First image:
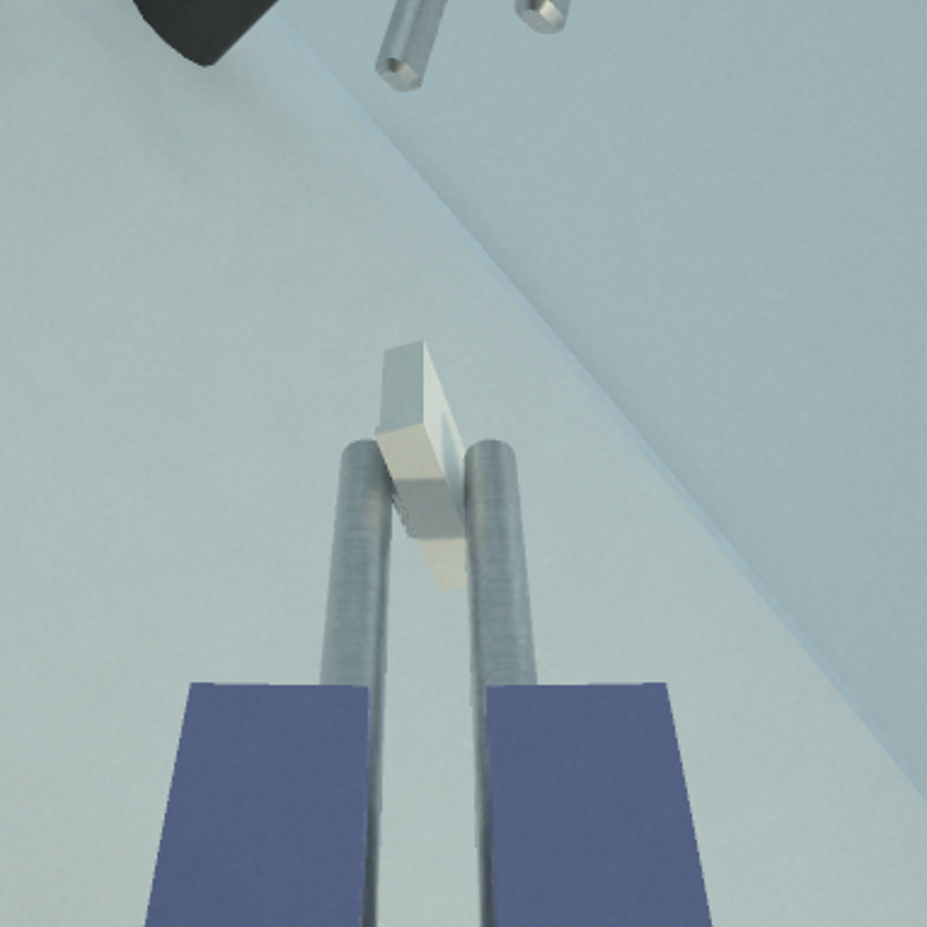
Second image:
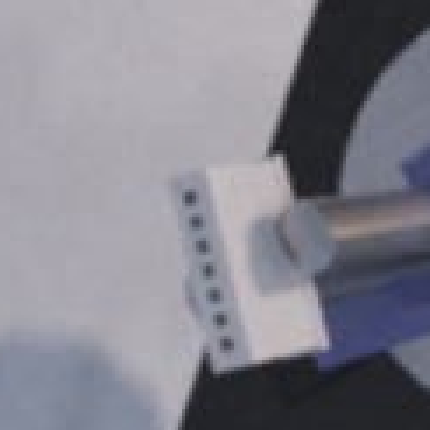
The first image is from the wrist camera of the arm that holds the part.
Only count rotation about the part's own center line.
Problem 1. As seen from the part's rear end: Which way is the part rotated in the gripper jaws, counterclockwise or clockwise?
Counterclockwise
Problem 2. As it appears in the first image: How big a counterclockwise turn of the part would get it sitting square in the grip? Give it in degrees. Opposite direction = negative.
-18
